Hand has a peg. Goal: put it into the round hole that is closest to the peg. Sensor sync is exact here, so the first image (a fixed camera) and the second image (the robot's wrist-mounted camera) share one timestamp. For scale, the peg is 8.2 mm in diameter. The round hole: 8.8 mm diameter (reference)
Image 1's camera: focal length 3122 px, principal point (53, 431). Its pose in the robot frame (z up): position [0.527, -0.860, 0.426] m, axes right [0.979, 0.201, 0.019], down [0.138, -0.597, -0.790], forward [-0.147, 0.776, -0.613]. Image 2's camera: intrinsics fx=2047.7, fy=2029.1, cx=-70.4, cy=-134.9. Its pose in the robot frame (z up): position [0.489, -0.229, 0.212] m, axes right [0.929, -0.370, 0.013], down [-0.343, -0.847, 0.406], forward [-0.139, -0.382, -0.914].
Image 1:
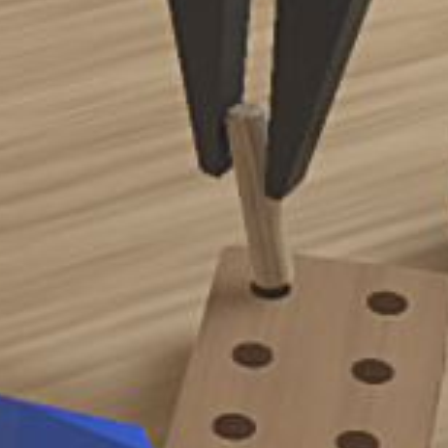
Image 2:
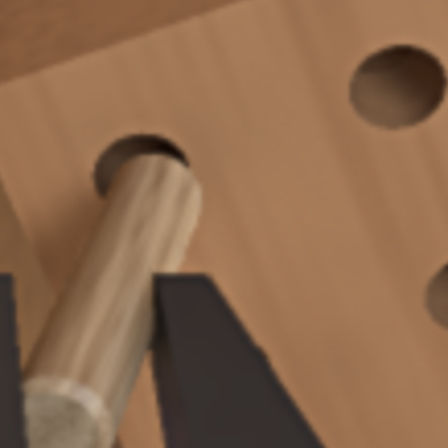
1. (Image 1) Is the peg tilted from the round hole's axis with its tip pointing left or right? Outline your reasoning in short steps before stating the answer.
Tip at (275, 282)
30 mm back along its center line: (251, 148)
If it were straight, that would be at (284, 161)
The difference has a component of 34.8 px left
At about 4.97 px/mm, that's 34.8 / 4.97 = 7.0 mm
Its back end leans asin(7.0 / 30) = 13° that way, so its tip points right
Answer: Right

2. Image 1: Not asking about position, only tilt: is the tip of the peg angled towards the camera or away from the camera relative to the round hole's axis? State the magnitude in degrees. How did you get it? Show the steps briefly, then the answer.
If it were straight, the peg would be seen about 55° from end-on
It's seen about 68° from end-on
Its back end leans 68 - 55 = 13° away from the camera, so its tip points towards the camera
Answer: 13° towards

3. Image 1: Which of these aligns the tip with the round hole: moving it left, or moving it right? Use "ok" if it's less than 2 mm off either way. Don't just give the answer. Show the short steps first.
Tip at (275, 282), round hole at (270, 287)
Gap along the axis ≈ 2.1 mm
Pushed straight in, it lands at (274, 291)
Its miss has a component of 4.8 px right
Scale that way ≈ 4.84 px/mm
Offset = 4.8 / 4.84 = 1.0 mm
Answer: ok
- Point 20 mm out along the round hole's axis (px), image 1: (276, 207)
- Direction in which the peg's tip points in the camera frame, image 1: [0.19, 0.90, 0.40]
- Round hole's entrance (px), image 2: (141, 174)
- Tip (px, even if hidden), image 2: (158, 191)
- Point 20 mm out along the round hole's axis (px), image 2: (167, 306)
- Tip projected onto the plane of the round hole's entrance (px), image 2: (155, 178)
